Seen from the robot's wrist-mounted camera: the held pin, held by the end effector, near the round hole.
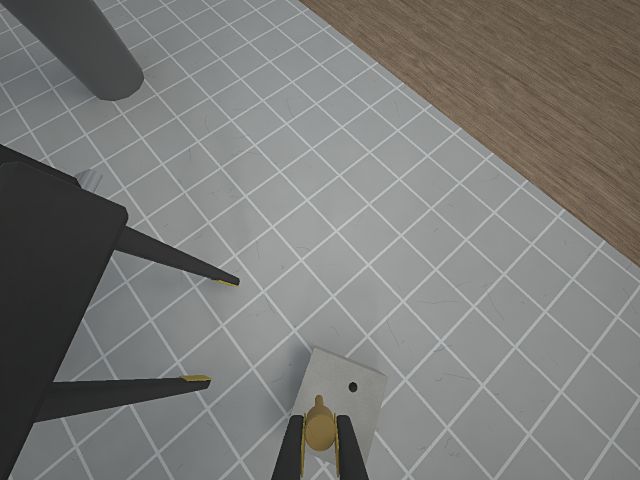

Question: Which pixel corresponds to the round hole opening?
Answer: [353, 387]
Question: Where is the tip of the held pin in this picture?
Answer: [319, 399]
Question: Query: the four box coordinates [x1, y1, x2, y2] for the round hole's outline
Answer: [348, 382, 357, 392]
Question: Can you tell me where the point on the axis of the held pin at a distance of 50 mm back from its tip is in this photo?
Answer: [320, 430]
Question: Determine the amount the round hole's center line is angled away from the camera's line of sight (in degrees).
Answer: 12 degrees
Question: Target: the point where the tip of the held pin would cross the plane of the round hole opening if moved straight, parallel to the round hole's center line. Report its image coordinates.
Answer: [318, 390]
